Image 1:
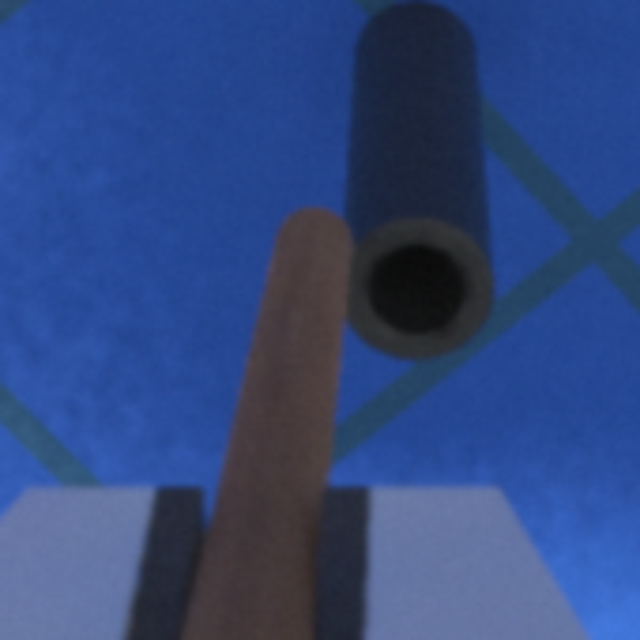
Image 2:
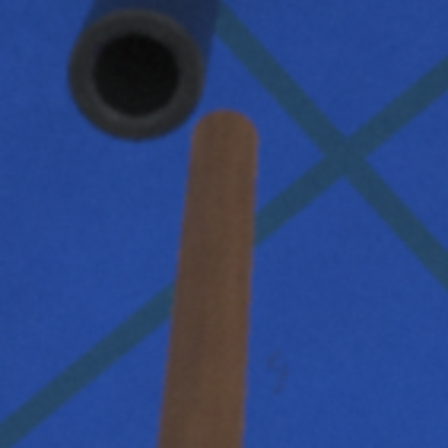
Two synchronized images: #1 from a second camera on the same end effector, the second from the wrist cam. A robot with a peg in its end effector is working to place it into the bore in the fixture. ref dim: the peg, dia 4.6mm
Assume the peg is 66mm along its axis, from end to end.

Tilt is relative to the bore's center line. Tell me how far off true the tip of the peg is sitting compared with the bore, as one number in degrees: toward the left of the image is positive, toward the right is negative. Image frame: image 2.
2°
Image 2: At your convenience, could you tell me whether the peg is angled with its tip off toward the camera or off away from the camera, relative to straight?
Toward
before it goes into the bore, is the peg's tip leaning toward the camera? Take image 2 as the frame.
yes
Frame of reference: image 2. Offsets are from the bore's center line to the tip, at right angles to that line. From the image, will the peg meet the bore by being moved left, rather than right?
Yes
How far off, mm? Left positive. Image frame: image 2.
-7 mm
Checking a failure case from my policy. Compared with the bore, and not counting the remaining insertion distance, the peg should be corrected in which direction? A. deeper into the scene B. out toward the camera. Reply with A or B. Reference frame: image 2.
B
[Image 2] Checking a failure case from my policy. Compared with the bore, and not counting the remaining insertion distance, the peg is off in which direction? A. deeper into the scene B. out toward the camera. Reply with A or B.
A
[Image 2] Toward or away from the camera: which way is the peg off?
Away from the camera
